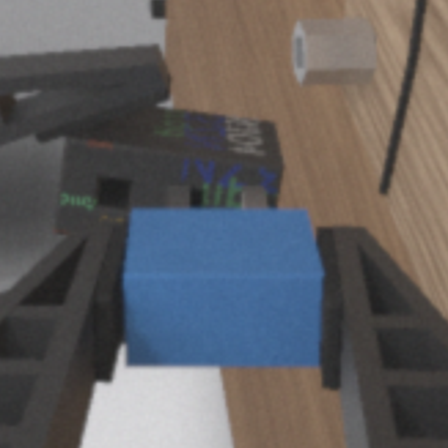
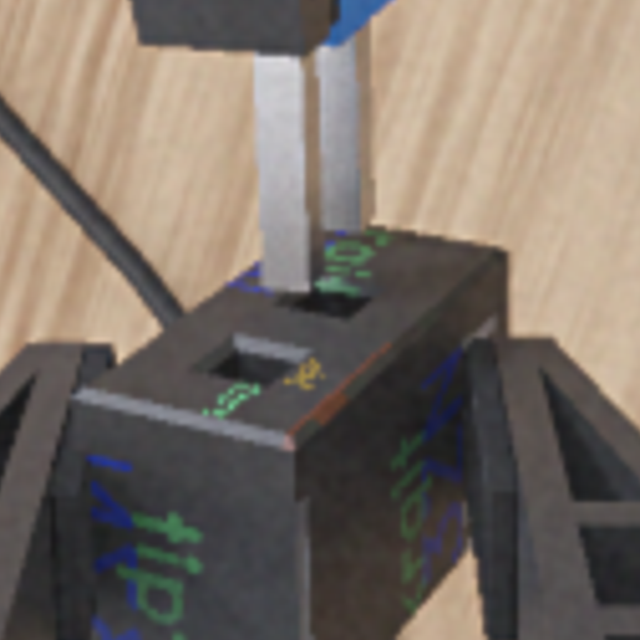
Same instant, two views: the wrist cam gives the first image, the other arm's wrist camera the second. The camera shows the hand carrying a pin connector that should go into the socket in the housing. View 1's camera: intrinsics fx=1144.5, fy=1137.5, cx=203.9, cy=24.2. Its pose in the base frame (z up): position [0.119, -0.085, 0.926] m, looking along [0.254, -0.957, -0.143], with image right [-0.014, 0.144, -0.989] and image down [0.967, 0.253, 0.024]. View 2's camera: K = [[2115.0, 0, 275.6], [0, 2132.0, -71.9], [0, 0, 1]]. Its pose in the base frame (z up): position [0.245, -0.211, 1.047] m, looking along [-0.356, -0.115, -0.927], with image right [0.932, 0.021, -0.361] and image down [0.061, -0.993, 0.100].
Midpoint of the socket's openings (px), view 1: [150, 200]
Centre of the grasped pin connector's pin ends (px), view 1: [215, 196]
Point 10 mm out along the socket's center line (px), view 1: [148, 226]
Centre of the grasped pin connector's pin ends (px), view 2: [321, 250]
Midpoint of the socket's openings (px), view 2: [291, 327]
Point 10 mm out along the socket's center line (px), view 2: [287, 194]
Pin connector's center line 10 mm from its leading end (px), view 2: [317, 125]
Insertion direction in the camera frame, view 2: [0.03, 0.97, 0.24]
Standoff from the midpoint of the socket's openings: 1.5 mm
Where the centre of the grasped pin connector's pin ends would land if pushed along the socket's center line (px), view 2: [321, 269]
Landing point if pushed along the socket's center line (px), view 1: [215, 192]
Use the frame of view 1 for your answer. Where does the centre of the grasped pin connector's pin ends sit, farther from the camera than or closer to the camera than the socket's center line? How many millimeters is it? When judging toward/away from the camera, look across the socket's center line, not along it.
1.6 mm closer
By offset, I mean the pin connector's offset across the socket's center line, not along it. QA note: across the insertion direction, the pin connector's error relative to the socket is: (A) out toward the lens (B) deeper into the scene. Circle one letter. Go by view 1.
A
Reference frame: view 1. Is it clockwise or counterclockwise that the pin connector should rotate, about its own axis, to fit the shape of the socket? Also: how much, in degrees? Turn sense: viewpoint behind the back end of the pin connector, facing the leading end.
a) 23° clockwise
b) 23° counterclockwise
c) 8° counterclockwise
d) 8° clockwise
d
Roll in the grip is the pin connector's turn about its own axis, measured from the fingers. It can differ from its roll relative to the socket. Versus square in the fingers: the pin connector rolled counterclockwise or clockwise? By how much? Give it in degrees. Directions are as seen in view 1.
0°
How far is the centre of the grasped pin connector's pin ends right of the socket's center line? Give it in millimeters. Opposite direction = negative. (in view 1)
+10.4
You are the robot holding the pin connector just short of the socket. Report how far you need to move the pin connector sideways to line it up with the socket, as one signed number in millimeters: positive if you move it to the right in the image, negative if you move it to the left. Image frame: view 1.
-10.4 mm
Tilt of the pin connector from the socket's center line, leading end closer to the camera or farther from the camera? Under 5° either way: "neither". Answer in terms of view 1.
neither
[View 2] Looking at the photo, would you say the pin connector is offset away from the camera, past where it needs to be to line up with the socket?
Yes
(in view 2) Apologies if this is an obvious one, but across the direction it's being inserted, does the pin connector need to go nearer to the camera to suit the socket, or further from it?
nearer
